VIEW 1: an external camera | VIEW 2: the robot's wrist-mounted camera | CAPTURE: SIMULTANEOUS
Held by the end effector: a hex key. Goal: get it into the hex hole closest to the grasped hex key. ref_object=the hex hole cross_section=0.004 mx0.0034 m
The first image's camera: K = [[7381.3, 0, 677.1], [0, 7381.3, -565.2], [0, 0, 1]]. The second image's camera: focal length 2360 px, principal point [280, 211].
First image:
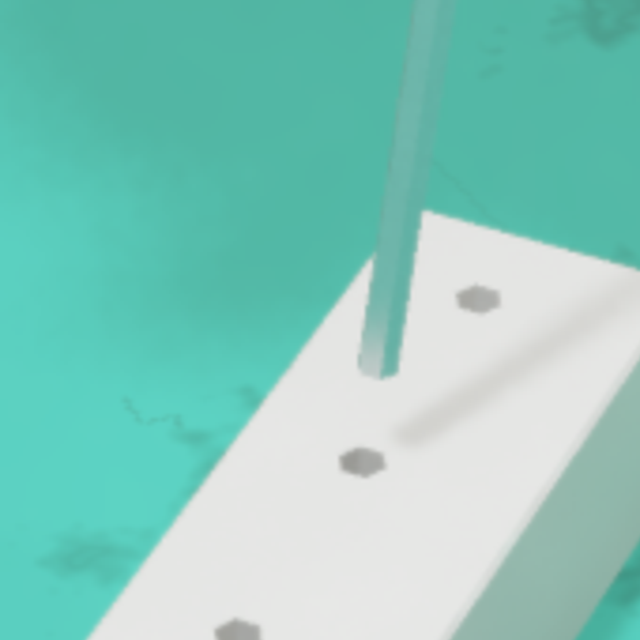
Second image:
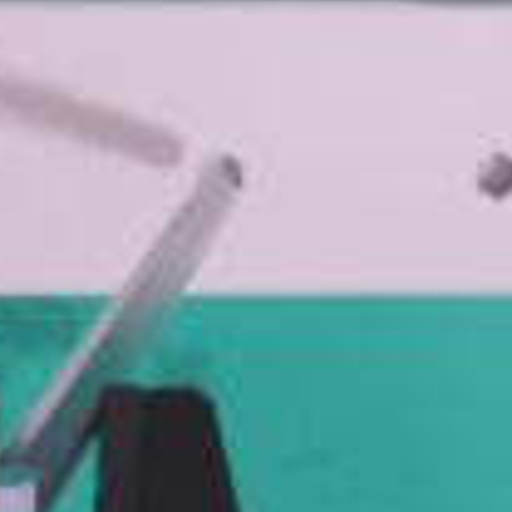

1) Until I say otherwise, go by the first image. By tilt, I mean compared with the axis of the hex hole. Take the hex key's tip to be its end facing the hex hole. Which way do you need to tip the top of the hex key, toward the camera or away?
toward
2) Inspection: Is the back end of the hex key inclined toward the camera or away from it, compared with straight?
The back end is inclined 6° away from the camera.
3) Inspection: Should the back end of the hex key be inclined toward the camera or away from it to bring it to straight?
The back end should be inclined 6° toward the camera.
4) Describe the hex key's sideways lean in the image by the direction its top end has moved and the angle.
Right, 6°
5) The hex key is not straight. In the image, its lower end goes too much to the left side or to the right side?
left
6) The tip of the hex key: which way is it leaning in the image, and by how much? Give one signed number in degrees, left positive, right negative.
6°
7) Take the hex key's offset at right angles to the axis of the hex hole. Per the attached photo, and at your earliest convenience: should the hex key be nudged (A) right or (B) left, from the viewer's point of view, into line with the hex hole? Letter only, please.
B
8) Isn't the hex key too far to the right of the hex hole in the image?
Yes
